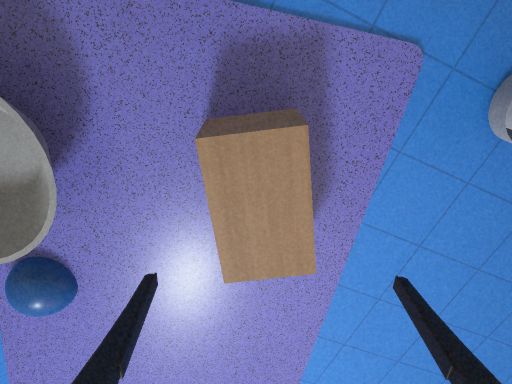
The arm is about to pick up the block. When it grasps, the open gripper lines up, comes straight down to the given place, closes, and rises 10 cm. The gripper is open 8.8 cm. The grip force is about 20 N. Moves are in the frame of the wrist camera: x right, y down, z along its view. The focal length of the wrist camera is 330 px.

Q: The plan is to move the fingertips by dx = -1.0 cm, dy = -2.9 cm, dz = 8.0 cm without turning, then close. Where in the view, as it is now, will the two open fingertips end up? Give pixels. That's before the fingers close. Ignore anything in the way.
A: (179, 196) and (323, 198)

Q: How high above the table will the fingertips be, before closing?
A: 1.8 cm

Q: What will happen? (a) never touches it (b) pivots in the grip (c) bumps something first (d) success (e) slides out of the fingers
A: d

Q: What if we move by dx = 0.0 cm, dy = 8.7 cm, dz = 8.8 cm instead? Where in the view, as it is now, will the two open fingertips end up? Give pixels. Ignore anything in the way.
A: (198, 379) and (336, 379)

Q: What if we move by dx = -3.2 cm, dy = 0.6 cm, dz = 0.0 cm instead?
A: (70, 295) and (308, 298)
